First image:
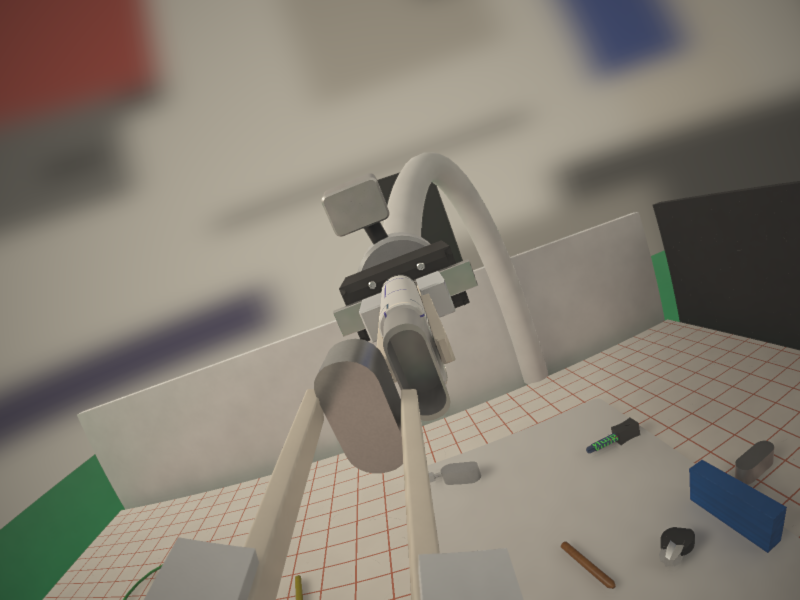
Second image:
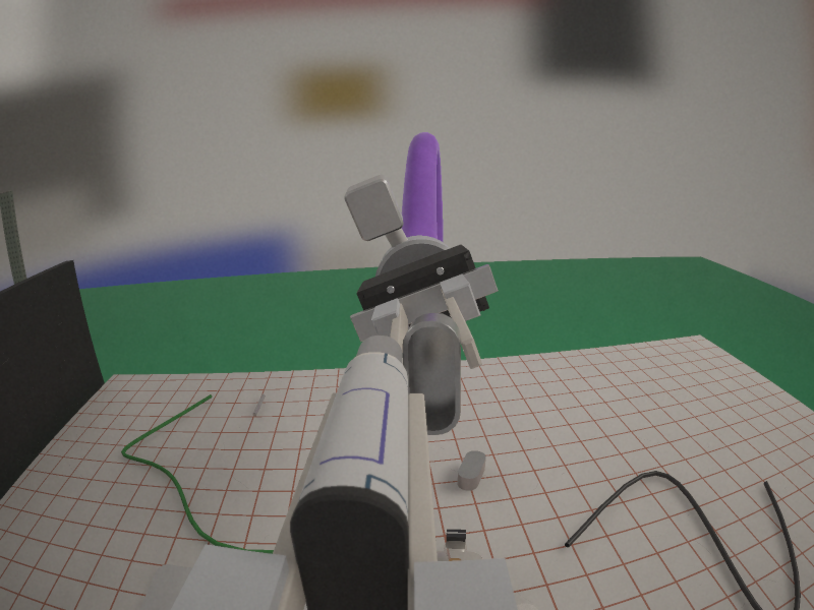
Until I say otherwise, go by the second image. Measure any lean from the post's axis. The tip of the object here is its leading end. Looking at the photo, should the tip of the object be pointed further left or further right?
It should be pointed further right.
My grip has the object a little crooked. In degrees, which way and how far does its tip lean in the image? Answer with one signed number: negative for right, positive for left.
7°
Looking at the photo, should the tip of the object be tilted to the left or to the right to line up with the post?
To the right.
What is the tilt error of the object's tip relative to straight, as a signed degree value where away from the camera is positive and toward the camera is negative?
-4°
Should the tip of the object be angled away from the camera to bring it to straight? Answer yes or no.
yes
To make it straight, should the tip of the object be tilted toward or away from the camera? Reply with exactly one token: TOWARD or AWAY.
AWAY
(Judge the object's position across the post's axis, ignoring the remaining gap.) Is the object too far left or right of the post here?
right
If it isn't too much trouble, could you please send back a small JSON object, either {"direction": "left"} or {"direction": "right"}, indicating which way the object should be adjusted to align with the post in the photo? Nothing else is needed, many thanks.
{"direction": "left"}
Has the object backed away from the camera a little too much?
No
